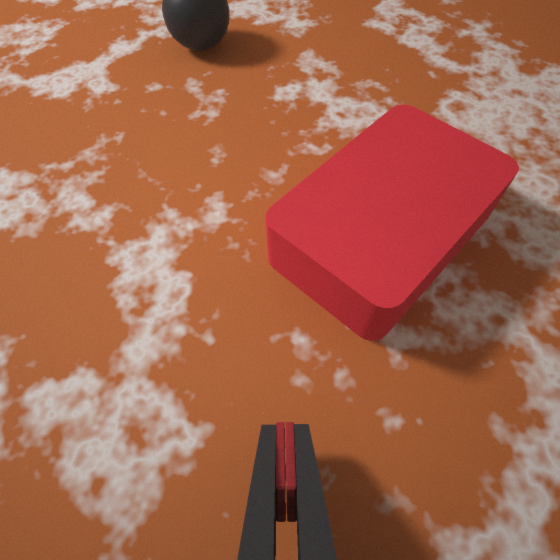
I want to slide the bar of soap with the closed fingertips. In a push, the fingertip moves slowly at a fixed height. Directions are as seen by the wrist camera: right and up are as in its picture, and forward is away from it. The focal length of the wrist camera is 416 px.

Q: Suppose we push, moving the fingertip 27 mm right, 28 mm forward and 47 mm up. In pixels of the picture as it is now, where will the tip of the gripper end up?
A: (363, 270)

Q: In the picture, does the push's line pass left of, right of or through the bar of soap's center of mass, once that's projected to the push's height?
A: Through it

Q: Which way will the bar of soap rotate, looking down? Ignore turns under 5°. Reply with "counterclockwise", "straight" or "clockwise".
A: straight
